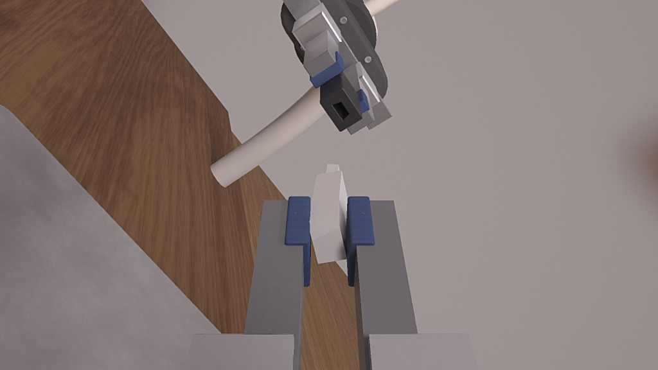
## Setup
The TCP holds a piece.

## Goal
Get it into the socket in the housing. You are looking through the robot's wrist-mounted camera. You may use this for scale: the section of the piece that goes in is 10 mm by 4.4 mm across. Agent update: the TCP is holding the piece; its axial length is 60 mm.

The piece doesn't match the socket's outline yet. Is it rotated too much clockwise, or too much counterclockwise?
It's rotated too much clockwise.

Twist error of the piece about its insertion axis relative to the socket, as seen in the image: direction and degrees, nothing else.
clockwise 21°

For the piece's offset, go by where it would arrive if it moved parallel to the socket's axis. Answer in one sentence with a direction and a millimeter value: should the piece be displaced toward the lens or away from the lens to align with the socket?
It should be displaced 3.2 mm toward the lens.

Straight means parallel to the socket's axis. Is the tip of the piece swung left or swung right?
It's swung right.

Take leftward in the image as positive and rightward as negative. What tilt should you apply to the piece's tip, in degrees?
3°

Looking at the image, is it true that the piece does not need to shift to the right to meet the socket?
No

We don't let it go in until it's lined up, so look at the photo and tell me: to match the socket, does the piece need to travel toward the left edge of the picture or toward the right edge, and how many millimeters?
Toward the right edge, 4.9 mm

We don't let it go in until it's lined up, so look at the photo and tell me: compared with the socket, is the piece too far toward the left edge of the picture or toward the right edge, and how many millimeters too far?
Toward the left edge, 4.9 mm

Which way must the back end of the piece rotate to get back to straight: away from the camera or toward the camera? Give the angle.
Away from the camera, 8°
